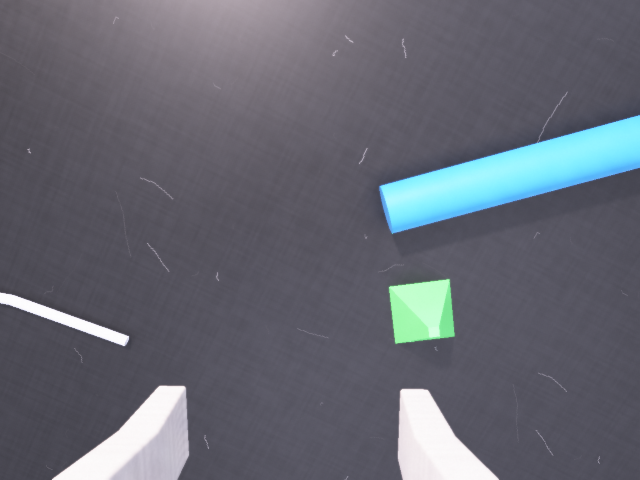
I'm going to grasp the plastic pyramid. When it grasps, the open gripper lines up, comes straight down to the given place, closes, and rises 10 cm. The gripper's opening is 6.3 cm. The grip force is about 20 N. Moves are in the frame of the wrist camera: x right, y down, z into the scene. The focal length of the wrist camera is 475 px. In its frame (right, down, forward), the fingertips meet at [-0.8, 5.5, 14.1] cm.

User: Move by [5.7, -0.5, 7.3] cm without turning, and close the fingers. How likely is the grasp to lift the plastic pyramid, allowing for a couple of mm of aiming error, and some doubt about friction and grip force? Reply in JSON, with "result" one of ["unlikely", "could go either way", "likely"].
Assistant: {"result": "could go either way"}
